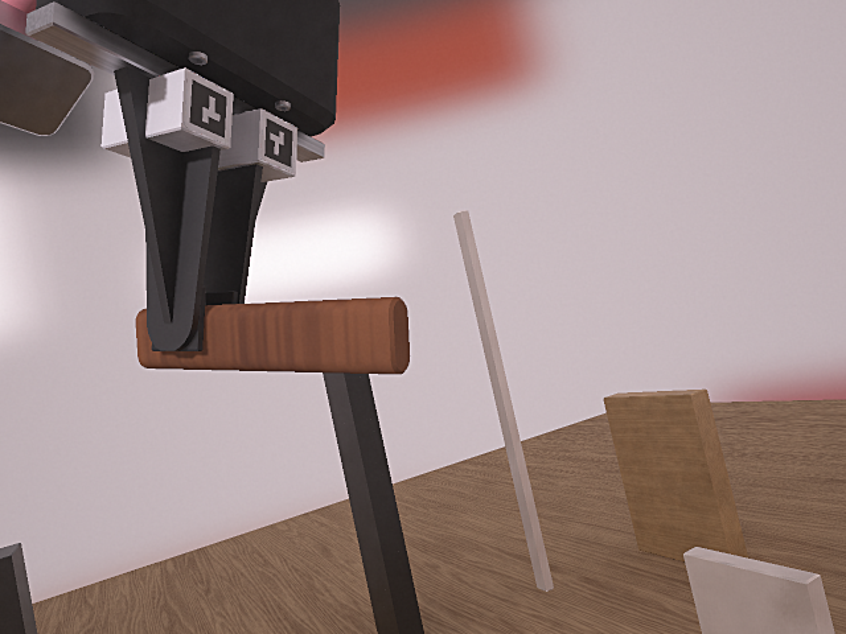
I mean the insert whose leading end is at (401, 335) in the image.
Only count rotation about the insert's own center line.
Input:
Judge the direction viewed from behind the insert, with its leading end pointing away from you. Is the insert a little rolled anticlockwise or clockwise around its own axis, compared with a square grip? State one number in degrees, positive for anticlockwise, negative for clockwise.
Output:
-9
